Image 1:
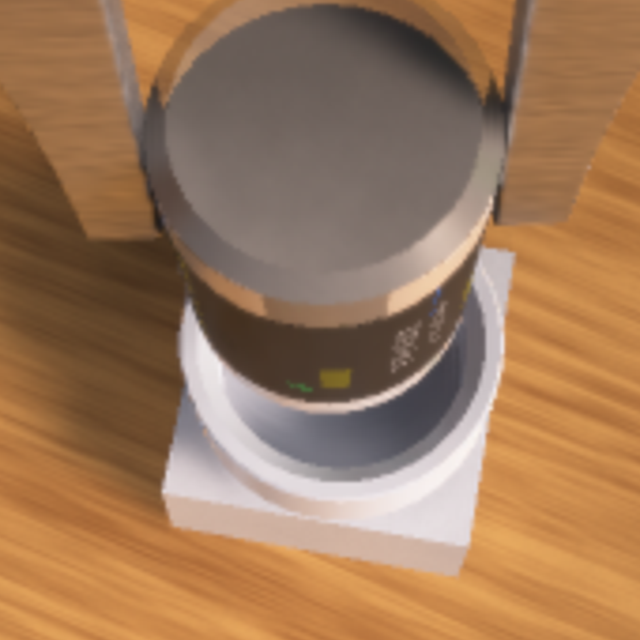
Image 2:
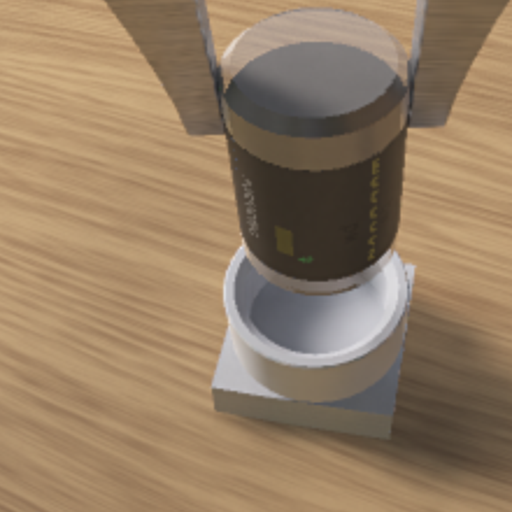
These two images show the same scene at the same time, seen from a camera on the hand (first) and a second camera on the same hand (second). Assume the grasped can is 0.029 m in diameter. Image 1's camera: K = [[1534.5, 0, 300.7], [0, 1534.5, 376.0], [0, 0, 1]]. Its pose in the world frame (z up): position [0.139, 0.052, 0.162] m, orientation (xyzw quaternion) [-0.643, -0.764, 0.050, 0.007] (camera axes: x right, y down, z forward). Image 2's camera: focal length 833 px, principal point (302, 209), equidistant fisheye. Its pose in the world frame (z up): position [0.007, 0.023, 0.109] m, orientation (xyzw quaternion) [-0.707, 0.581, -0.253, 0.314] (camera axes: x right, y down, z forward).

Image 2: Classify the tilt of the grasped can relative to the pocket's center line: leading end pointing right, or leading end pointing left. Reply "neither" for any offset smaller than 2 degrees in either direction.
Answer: neither
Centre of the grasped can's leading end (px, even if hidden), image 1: (328, 283)
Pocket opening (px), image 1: (341, 339)
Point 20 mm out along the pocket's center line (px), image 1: (340, 290)
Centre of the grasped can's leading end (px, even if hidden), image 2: (320, 236)
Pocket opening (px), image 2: (316, 285)
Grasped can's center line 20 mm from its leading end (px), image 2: (317, 165)
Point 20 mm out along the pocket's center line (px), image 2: (313, 226)
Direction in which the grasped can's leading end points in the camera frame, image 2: [0.04, 0.63, 0.78]
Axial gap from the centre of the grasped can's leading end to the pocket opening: 18.4 mm
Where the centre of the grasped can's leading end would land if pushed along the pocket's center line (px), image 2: (322, 290)
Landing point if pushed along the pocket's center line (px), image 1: (330, 329)
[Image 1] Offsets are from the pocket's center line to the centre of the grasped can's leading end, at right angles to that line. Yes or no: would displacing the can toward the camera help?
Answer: Yes
